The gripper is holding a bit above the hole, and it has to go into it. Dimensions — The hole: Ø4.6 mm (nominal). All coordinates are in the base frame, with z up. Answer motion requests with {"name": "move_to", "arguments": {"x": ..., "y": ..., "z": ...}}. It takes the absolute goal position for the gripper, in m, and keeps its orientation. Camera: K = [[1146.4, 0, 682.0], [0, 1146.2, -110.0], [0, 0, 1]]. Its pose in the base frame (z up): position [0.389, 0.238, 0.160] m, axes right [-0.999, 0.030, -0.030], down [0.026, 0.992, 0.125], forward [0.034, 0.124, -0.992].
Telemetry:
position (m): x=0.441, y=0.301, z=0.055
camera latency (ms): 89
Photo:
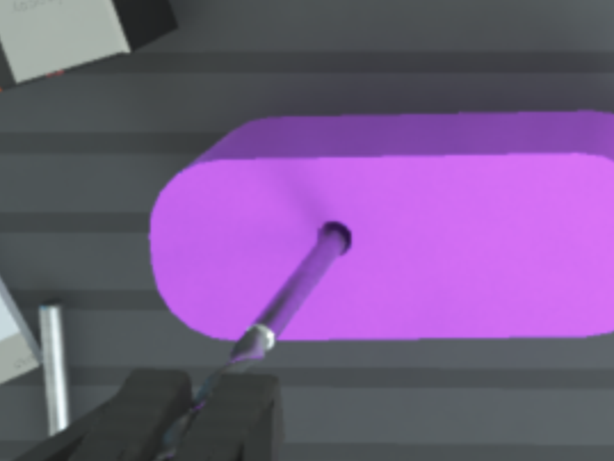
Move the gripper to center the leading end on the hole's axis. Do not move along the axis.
{"name": "move_to", "arguments": {"x": 0.441, "y": 0.301, "z": 0.055}}
